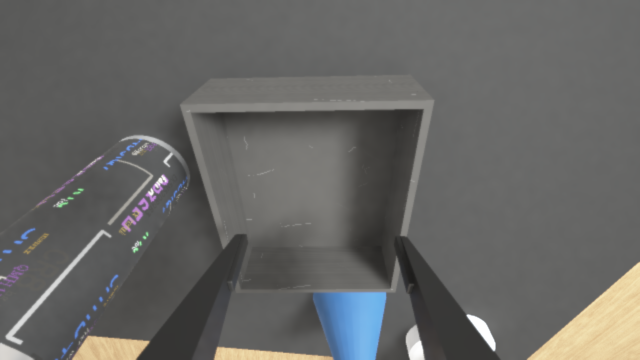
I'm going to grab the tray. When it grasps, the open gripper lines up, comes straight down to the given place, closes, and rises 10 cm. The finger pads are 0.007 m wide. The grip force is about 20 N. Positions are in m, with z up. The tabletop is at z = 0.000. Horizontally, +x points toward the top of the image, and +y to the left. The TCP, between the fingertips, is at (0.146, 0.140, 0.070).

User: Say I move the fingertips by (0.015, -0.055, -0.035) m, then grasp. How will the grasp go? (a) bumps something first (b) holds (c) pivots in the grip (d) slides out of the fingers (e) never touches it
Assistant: b
